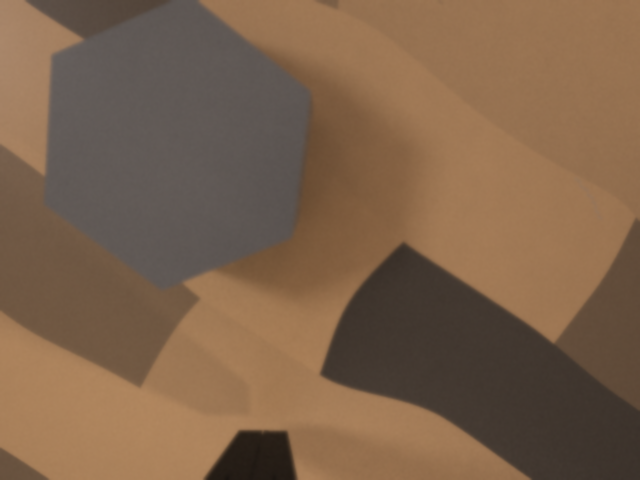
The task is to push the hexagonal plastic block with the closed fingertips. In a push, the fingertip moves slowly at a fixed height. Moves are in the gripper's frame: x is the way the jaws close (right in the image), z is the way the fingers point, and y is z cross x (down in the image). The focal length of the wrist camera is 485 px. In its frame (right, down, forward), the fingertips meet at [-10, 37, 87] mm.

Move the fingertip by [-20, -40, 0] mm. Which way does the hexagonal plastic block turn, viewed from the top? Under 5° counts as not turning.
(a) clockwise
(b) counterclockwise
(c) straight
a
